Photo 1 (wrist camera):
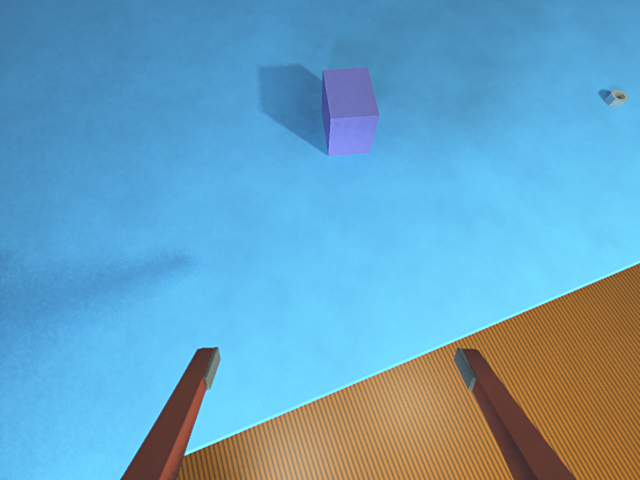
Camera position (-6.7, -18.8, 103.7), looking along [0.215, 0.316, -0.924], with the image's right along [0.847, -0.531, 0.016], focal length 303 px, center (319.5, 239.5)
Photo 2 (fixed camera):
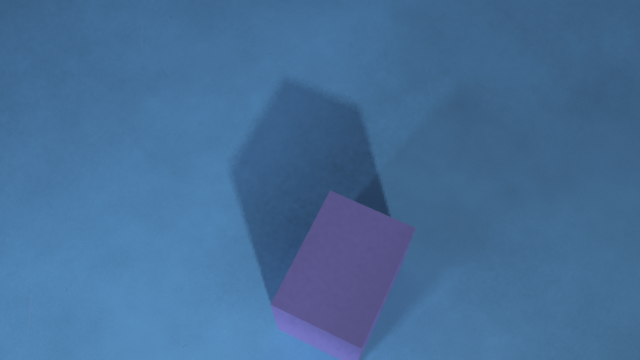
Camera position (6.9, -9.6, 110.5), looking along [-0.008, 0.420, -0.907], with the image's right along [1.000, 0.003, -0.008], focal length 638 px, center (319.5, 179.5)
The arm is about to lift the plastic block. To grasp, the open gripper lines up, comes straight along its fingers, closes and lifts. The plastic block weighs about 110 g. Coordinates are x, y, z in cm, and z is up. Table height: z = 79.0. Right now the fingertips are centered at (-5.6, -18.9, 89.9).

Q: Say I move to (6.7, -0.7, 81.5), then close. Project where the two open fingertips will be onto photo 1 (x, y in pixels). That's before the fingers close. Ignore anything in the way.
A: (281, 111) and (386, 113)

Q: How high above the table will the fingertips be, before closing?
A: 2.5 cm

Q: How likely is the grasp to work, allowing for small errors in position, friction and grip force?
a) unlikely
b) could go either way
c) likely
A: c
